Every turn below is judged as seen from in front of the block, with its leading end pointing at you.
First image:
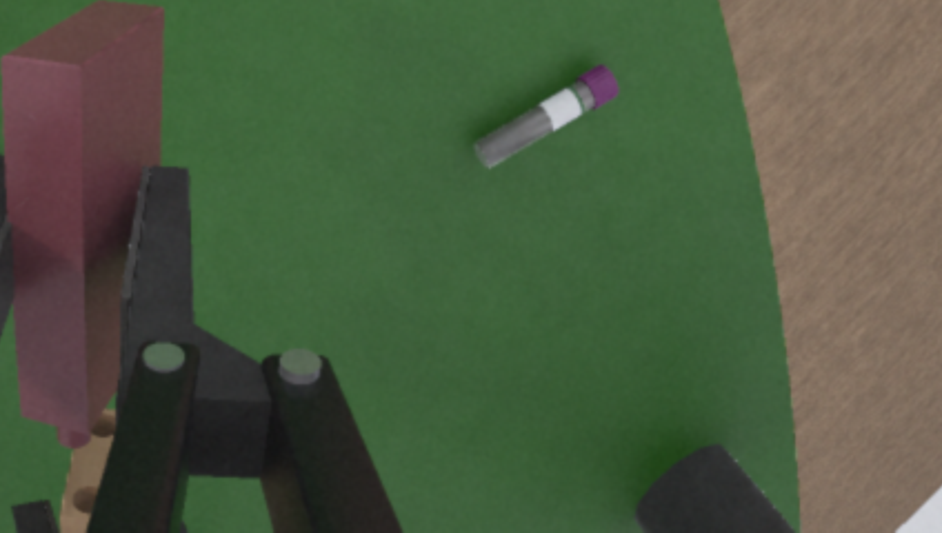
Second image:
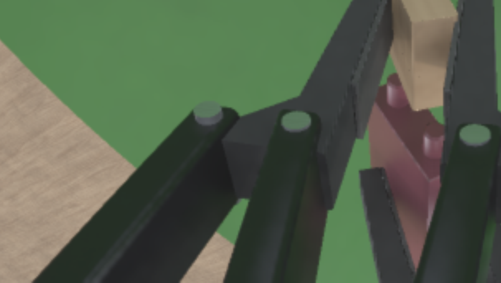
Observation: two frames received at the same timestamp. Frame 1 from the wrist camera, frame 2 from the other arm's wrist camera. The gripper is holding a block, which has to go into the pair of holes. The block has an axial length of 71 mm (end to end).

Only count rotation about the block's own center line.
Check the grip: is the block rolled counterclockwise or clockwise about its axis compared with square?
counterclockwise
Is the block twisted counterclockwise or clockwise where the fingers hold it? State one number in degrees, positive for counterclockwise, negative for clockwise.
15.3
